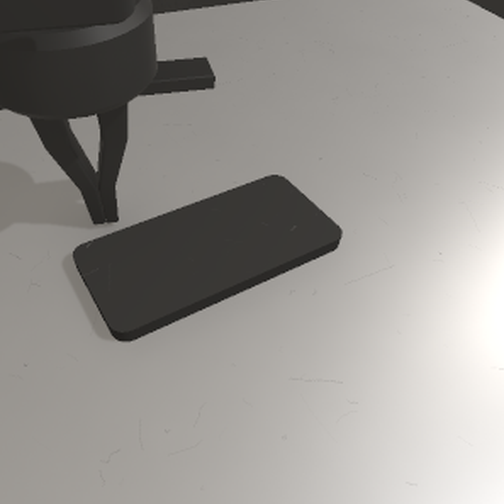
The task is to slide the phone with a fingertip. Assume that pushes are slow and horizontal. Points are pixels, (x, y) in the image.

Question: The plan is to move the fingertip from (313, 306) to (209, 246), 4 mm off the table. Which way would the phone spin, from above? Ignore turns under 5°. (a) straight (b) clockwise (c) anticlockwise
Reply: a
